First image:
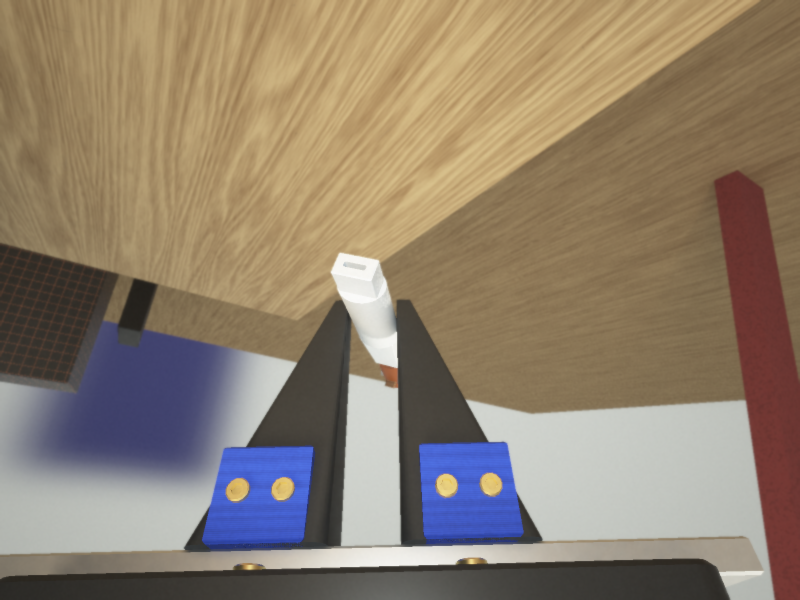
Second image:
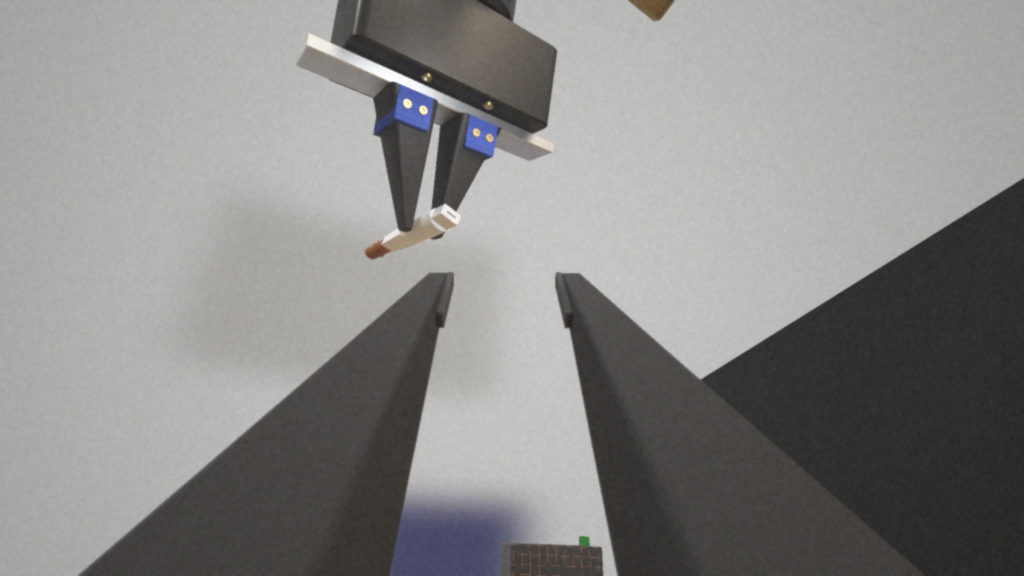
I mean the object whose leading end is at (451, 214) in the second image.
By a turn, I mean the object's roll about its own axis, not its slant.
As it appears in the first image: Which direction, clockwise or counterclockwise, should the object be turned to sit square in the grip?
counterclockwise
